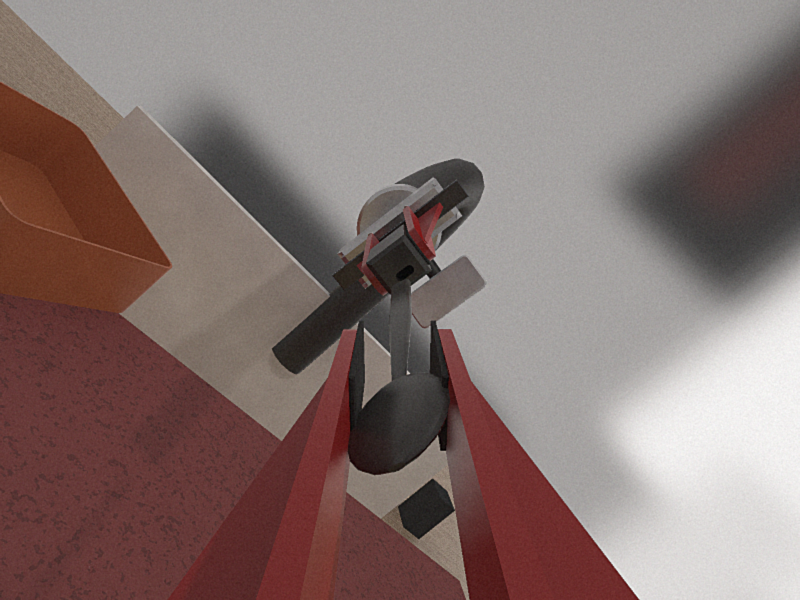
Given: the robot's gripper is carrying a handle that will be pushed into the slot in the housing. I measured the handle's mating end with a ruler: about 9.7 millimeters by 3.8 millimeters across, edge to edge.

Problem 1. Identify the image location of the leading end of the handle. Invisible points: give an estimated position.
(401, 283)

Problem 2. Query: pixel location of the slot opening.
(404, 273)

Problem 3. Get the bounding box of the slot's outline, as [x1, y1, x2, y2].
[395, 265, 414, 281]

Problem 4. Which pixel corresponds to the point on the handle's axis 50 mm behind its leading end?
(400, 315)

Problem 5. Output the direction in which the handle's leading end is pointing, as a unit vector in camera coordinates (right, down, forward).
[0.01, -0.28, 0.96]

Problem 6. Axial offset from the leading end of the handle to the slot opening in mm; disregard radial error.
Hard to tell from nearly end-on: probably 4 to 33 mm. A look from the side would settle it.

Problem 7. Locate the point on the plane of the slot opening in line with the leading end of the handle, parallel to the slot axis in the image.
(401, 273)

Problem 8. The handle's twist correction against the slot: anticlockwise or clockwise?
The twist correction is anticlockwise.

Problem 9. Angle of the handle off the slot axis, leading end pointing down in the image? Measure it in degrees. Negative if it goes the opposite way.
-1.6

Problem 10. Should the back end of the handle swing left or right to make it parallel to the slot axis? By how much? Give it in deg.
Right, 0.4 deg

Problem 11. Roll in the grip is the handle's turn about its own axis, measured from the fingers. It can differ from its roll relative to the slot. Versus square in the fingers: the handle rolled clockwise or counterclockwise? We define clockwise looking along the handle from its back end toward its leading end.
Counterclockwise
